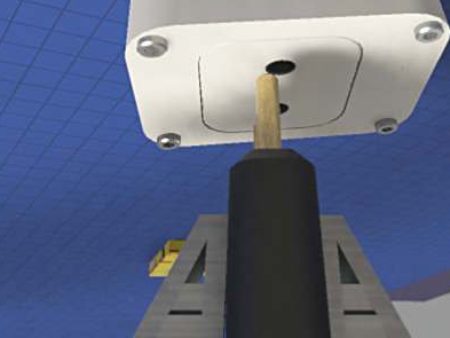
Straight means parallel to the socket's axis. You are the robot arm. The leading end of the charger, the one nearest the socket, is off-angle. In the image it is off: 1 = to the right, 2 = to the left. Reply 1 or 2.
1
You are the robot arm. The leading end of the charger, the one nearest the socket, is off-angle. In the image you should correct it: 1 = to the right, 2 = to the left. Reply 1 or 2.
2
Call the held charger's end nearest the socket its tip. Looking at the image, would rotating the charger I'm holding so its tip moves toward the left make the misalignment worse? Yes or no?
No
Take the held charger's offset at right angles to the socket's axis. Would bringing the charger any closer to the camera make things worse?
Yes
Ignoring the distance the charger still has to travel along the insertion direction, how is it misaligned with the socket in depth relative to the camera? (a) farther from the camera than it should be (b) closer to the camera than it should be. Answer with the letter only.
b
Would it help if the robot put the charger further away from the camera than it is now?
Yes
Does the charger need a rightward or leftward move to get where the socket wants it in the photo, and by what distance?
Rightward, 2.9 mm
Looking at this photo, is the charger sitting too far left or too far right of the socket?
It's sitting too far left.
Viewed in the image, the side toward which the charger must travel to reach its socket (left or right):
Right
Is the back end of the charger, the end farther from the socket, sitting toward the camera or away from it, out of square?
Toward the camera
